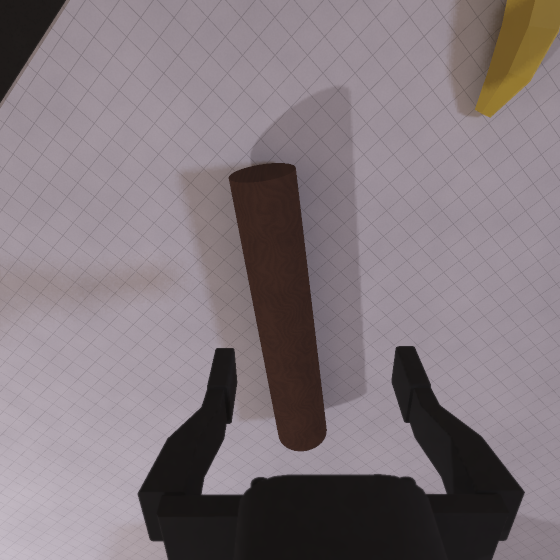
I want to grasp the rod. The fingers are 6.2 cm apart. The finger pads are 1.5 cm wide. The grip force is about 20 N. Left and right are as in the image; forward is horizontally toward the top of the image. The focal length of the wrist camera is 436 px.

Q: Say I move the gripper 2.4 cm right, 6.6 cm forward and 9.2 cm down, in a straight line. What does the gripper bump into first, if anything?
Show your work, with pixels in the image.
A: Path of the gripper's tip: (314, 365) to (356, 145)
Height above the table: 9.8 cm to 0.6 cm
After 8.0 cm, a finger hits the rod at (266, 217).
Answer: The rod
